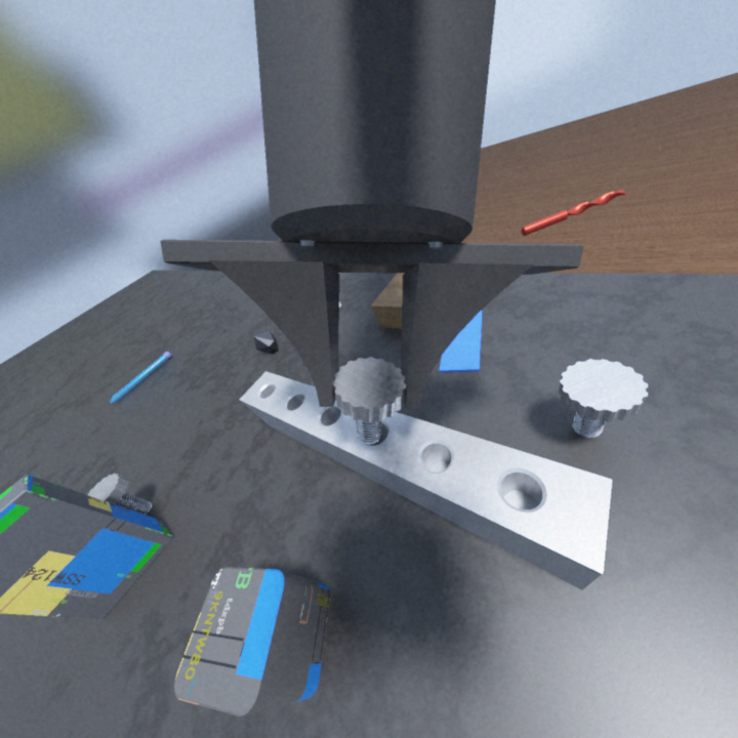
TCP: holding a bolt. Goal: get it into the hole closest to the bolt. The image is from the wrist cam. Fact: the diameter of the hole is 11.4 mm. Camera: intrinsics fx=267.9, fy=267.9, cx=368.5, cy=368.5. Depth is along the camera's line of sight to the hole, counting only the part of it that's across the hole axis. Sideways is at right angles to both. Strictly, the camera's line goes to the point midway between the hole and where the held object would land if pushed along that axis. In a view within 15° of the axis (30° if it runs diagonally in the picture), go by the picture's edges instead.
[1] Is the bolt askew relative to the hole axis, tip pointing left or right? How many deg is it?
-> Left, 20 degrees
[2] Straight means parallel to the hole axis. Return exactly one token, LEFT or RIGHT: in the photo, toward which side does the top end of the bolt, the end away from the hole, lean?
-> RIGHT
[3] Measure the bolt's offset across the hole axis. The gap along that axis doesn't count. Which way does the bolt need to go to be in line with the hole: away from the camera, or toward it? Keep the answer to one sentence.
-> It needs to go away from the camera.
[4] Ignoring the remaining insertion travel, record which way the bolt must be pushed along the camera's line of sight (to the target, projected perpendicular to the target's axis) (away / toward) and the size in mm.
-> Away, 4 mm
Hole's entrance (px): (374, 432)
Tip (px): (368, 434)
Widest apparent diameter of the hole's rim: 26 px
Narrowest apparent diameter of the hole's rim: 21 px
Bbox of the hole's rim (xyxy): [362, 421, 387, 444]
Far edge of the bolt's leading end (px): (363, 425)
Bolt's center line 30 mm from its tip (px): (369, 382)
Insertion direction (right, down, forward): [0.36, 0.67, 0.65]
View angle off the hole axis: 37 degrees
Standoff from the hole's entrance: 7 mm
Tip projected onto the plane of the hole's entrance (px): (374, 442)
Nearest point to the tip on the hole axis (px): (369, 423)
